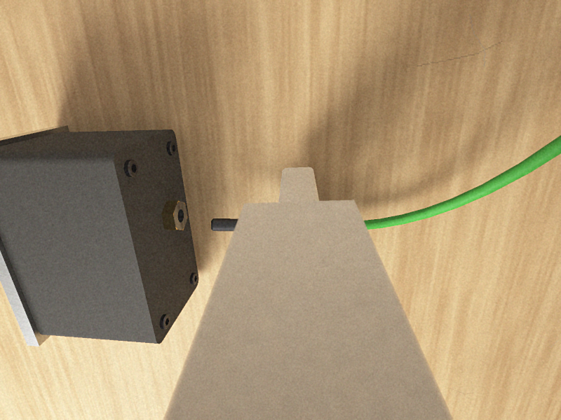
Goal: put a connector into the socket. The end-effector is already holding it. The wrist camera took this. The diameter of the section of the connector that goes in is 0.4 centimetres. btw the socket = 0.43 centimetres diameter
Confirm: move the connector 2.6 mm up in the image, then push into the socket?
Not yet. Swing the connector's tail end 14.4 degrees toward the camera, pivoting on its leading end. Then make that move, and push it straight in.
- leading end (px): [211, 224]
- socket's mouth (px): [180, 215]
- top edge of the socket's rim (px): [180, 209]
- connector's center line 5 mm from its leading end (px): [227, 224]
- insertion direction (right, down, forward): [-0.99, -0.01, 0.15]
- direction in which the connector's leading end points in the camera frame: [-1.00, -0.02, -0.10]
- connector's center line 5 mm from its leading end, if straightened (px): [226, 225]
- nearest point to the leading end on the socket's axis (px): [211, 216]
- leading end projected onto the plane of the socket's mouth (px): [180, 224]
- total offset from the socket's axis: 2.6 mm
